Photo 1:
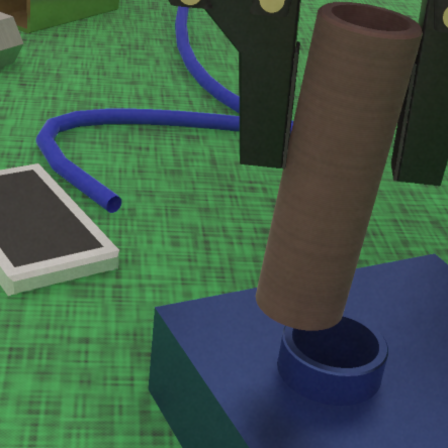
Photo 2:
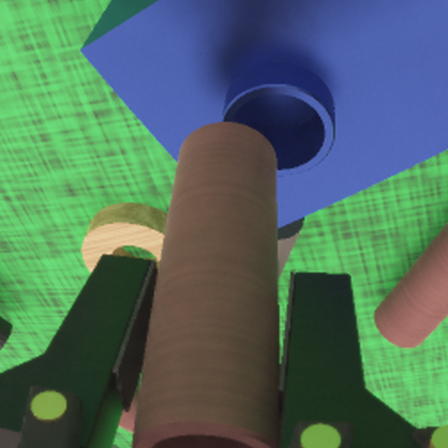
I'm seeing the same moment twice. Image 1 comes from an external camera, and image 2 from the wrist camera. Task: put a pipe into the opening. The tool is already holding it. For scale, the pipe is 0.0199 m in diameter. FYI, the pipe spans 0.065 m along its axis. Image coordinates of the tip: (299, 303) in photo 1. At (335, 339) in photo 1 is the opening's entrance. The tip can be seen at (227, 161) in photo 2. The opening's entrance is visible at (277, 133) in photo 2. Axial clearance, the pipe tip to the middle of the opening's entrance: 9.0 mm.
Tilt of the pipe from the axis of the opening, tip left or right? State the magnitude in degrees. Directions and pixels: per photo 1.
3 deg left
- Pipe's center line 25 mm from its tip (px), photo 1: (323, 206)
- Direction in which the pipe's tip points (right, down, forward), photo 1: [-0.15, 0.85, 0.50]
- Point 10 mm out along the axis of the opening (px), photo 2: (275, 163)
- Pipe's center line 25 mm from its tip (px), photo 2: (220, 250)
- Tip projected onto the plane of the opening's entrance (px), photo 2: (232, 135)
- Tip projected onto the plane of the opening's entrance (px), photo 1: (293, 335)
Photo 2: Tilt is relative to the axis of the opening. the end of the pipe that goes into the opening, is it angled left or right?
left
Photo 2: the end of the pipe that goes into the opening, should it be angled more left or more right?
right
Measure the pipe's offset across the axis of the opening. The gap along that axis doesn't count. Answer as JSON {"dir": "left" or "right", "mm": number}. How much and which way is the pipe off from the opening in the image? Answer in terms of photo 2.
{"dir": "left", "mm": 9.5}
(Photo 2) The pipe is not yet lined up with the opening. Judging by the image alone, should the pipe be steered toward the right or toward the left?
Toward the right
